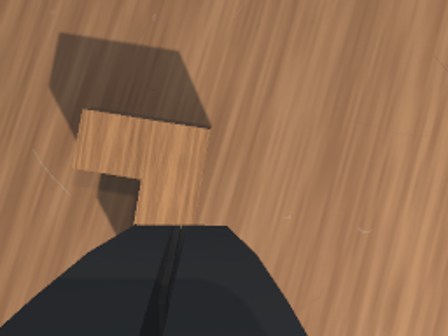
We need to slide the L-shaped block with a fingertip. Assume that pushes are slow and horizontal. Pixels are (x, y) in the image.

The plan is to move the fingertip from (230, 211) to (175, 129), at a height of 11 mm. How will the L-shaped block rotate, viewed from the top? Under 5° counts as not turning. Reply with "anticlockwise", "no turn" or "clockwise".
anticlockwise
